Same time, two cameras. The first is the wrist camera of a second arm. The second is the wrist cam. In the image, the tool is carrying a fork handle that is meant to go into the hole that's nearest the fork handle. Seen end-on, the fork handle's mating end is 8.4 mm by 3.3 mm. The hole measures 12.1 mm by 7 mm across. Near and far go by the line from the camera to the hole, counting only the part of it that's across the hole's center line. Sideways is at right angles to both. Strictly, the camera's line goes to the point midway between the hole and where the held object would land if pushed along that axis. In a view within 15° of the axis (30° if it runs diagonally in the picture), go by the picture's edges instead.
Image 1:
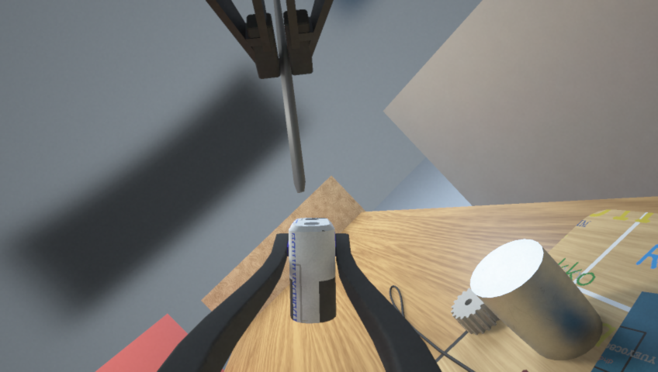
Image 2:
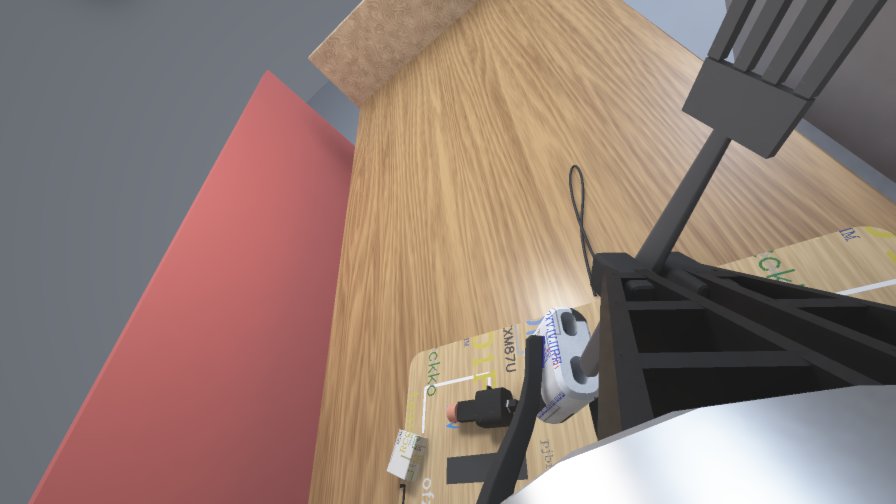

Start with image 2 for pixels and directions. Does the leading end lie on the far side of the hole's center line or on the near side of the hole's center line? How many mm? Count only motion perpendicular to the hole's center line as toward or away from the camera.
near side, 7 mm
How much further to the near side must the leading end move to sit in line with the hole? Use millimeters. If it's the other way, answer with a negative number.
-7
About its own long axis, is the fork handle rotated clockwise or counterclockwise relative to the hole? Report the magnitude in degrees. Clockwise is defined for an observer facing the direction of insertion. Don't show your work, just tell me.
counterclockwise, 22°
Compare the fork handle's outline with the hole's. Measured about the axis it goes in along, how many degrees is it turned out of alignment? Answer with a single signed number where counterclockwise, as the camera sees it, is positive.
+22 degrees
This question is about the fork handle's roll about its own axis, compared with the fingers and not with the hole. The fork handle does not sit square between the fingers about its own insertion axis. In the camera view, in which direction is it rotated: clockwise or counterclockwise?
Counterclockwise
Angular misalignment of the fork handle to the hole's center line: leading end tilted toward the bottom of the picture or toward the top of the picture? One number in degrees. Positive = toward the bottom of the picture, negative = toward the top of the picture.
+8
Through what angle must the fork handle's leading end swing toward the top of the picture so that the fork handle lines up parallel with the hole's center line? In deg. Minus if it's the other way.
+8
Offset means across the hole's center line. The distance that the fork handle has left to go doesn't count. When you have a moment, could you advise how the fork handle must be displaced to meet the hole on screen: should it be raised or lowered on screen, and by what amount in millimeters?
Raised, 2 mm
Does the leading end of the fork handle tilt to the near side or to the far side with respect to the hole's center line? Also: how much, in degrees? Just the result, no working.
far side, 2°
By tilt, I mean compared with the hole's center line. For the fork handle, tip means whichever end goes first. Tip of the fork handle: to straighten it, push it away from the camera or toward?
Toward
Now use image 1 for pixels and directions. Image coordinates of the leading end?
(300, 192)
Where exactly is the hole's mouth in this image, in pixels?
(311, 223)
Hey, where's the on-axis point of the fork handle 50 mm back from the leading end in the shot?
(286, 78)
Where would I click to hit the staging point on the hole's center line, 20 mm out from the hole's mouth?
(311, 178)
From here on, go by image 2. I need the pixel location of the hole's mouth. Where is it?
(579, 370)
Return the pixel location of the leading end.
(585, 371)
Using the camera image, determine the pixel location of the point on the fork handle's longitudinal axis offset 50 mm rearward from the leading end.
(631, 291)
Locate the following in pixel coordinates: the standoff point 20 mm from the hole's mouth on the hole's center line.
(599, 350)
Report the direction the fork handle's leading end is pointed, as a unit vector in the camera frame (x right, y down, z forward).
[0.01, 0.68, 0.74]
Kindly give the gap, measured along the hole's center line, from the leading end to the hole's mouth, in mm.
14 mm
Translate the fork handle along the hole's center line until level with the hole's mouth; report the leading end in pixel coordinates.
(572, 383)
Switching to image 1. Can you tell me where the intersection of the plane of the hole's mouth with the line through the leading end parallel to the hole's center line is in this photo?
(301, 225)
